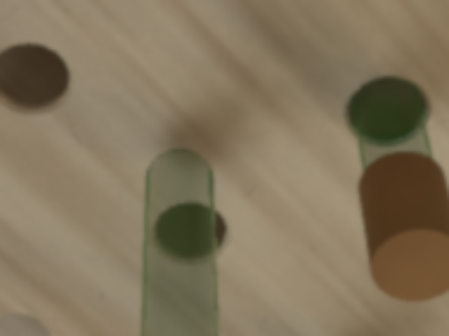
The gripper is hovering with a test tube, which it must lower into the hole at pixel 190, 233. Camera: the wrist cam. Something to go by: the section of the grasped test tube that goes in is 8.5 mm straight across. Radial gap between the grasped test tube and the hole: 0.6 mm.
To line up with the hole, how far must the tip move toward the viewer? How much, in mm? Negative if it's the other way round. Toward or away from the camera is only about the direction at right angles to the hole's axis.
-13

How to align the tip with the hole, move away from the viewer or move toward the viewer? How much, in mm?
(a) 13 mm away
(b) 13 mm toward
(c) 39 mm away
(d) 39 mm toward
a

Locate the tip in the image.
(179, 173)

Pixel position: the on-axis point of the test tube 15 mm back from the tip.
(179, 249)

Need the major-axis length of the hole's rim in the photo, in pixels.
73

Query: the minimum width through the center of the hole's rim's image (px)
56

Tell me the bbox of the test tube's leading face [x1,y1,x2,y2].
[149, 149, 209, 198]

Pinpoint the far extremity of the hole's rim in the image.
(190, 261)

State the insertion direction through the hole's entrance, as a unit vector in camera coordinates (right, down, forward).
[0.01, -0.56, 0.83]

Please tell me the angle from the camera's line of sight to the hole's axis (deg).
40

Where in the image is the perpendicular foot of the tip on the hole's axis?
(190, 252)

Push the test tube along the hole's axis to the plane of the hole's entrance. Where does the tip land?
(179, 156)
